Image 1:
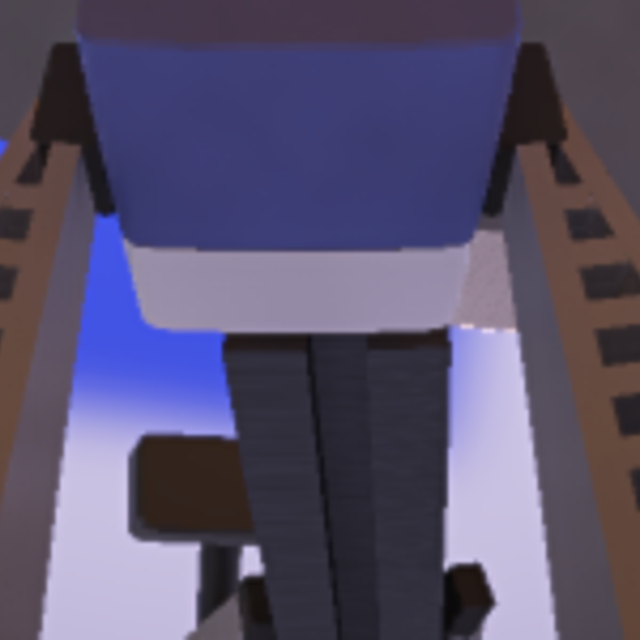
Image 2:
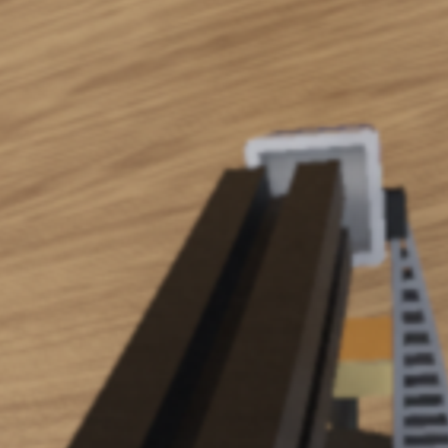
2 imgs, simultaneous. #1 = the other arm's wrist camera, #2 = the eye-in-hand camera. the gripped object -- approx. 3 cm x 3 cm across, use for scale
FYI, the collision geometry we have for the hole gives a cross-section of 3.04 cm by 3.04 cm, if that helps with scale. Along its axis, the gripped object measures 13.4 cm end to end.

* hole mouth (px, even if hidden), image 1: [298, 209]
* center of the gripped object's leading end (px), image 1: [337, 277]
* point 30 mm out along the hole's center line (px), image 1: [298, 308]
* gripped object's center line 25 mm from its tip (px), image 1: [345, 383]
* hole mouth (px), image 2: [315, 202]
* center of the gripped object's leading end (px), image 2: [290, 217]
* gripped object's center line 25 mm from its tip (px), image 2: [275, 264]
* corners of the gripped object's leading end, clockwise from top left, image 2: [224, 168], [340, 158], [353, 263], [243, 270]
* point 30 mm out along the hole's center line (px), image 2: [307, 218]
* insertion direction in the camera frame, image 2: [0.27, -0.07, 0.96]
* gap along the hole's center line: 17.5 mm
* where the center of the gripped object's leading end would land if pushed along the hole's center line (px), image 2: [296, 207]
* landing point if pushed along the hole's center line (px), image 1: [341, 216]

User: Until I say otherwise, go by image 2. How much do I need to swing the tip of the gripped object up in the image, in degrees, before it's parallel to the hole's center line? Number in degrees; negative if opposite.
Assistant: -17.4

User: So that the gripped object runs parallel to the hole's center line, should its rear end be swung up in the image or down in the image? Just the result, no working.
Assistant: up

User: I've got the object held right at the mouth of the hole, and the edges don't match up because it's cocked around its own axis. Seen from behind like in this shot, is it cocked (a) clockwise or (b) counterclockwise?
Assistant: b

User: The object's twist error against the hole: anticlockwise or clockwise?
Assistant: The twist error is anticlockwise.

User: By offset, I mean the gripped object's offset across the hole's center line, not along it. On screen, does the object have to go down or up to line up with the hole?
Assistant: Up

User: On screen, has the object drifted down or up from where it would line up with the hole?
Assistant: Down

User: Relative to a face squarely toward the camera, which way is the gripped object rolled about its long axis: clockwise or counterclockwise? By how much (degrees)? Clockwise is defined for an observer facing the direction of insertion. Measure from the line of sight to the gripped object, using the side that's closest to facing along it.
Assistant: 23.6° counterclockwise

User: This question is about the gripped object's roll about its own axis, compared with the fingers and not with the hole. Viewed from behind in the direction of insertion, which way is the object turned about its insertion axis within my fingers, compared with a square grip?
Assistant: Anticlockwise

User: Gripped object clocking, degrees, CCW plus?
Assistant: +11.8°

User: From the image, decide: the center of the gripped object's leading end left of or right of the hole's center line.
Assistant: left

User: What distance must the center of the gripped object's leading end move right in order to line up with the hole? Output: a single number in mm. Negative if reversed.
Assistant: 5.4
